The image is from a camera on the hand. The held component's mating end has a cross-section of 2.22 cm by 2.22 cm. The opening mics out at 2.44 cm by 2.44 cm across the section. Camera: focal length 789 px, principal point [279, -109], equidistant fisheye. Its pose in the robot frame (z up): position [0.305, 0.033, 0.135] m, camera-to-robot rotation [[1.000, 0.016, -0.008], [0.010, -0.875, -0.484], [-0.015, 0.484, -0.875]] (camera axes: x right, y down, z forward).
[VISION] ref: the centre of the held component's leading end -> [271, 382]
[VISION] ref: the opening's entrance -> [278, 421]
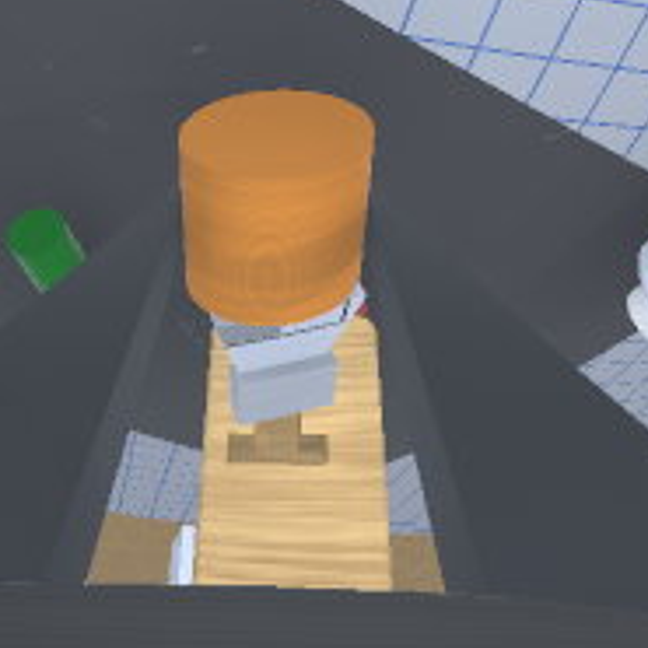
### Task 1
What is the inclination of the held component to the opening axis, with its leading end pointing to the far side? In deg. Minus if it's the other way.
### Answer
-13

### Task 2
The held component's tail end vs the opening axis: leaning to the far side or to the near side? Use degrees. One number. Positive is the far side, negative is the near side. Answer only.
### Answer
13

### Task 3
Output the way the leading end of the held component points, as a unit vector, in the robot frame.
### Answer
[-0.01, -0.97, 0.23]

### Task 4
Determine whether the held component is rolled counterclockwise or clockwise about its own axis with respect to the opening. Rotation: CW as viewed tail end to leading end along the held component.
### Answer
Counterclockwise

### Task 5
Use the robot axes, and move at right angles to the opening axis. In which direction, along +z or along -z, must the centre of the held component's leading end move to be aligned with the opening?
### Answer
+z

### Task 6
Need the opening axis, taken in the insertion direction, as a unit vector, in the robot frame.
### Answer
[0.00, -1.00, 0.00]

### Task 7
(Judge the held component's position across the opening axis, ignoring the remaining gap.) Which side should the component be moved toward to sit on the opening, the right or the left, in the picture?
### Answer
right

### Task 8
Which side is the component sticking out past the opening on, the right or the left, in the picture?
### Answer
left

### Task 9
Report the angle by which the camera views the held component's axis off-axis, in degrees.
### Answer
39

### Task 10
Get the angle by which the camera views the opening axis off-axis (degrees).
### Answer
23

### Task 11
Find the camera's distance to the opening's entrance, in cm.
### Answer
21.1 cm

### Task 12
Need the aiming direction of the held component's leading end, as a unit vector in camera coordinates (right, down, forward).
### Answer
[-0.02, 0.96, 0.27]

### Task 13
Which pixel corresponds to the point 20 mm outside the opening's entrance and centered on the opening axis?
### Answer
[278, 390]

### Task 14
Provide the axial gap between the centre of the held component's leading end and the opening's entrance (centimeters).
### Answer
2.0

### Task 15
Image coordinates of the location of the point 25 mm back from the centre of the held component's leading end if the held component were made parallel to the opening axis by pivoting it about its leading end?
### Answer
[271, 333]

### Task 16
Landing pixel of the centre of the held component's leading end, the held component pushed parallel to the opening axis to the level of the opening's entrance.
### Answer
[271, 414]

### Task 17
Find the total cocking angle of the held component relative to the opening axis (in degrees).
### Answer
13
